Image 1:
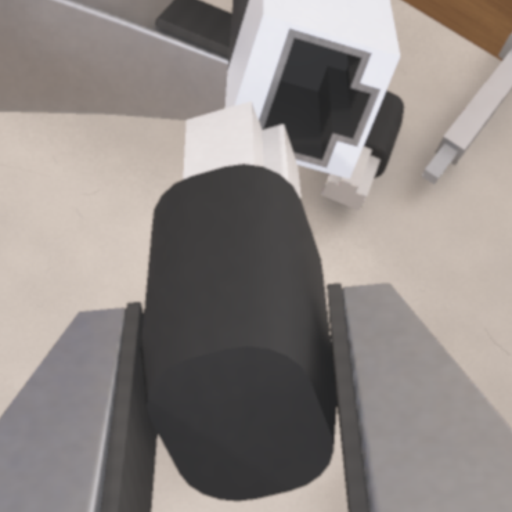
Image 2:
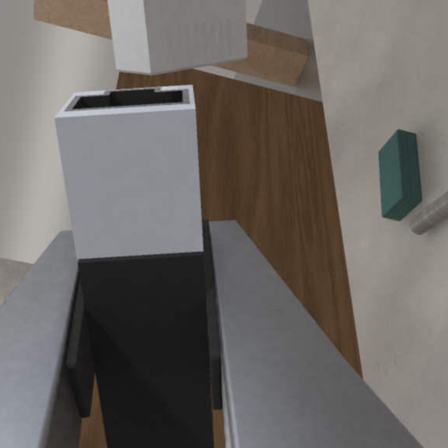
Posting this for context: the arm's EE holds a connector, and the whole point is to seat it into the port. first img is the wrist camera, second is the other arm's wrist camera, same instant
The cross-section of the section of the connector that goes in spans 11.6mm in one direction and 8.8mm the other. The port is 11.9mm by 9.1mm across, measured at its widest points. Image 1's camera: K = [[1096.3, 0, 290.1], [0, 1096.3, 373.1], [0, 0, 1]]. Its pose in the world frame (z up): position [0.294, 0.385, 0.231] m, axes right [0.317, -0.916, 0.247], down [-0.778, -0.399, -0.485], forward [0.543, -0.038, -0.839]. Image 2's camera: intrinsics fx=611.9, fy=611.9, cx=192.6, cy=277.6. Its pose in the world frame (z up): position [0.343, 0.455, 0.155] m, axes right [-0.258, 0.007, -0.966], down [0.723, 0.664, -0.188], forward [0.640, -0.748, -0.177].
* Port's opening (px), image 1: (308, 101)
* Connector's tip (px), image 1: (237, 159)
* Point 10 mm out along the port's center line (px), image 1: (311, 153)
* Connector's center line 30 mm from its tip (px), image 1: (241, 354)
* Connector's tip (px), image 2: (182, 65)
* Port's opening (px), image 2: (129, 99)
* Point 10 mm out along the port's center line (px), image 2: (119, 2)
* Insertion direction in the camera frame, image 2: [0.06, 0.89, 0.46]
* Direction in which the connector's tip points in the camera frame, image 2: [0.08, 0.90, 0.43]
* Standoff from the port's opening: 4.1 mm
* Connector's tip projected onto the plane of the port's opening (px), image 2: (185, 106)
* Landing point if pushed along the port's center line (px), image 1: (238, 139)
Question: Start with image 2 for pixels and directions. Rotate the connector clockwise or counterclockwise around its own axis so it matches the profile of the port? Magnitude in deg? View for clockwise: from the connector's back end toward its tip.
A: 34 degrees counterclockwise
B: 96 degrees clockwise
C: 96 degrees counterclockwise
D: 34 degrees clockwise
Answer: D
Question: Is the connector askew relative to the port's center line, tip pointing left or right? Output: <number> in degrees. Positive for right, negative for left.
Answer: 1
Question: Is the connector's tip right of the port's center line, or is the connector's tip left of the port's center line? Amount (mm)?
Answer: Right, 5.9 mm
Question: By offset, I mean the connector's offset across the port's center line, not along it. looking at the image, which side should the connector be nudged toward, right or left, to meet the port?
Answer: left
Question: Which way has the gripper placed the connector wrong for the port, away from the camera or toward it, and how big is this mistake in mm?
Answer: Toward the camera, 5.8 mm.
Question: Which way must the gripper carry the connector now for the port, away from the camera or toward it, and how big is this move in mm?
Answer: Away from the camera, 5.8 mm.
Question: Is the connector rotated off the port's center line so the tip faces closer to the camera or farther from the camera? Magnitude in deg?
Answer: Closer, 2 degrees
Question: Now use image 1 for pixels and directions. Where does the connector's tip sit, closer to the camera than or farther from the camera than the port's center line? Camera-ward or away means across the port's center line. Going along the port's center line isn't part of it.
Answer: Farther
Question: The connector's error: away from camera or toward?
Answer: Away from the camera.
